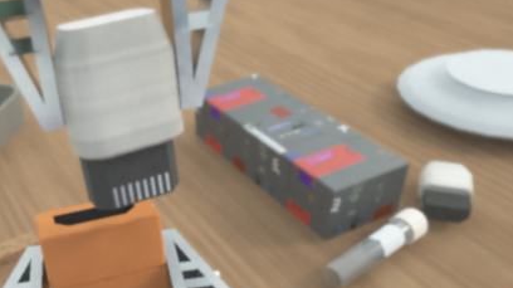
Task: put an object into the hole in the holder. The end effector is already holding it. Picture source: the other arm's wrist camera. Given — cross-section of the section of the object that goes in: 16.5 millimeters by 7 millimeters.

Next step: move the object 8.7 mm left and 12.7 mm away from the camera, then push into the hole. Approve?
No. Swing the object's tail end 4° away from the camera, pivoting on its tip. Turn it 8° clockwise, as seen from its tail end. Then make that move, and slide it straight in.
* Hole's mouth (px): (94,213)
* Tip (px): (137,195)
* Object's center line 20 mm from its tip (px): (117,85)
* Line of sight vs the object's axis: 67°
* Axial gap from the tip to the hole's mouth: 7.0 mm
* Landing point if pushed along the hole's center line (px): (142,229)
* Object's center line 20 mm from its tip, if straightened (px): (120,83)
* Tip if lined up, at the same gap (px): (88,181)
